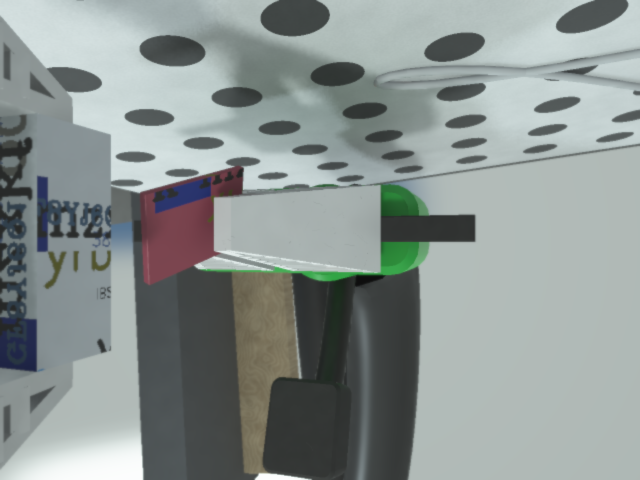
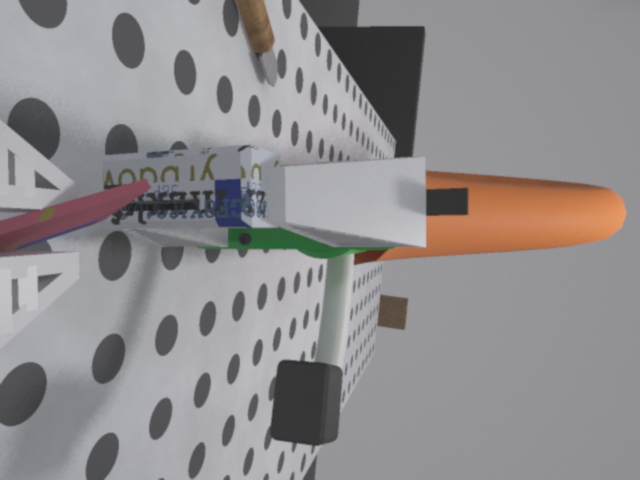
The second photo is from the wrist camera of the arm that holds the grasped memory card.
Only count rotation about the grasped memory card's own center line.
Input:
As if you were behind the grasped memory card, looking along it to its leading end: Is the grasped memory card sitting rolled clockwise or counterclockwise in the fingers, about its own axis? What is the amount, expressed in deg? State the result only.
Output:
16° counterclockwise
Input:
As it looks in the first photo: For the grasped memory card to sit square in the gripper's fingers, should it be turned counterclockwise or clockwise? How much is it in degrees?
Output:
16° counterclockwise
